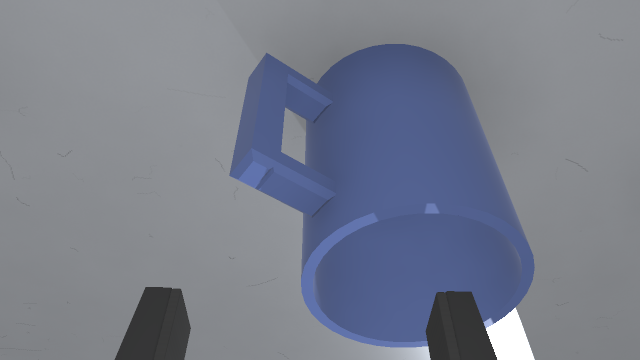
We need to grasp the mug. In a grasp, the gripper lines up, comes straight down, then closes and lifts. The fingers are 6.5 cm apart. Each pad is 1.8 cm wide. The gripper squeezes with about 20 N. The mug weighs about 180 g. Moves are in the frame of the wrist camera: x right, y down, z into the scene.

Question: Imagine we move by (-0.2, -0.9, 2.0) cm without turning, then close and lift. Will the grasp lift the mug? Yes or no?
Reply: Yes

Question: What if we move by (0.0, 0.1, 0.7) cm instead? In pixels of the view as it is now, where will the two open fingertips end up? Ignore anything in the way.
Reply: (193, 306) and (425, 309)

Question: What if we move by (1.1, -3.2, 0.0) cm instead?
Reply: (229, 189) and (473, 193)
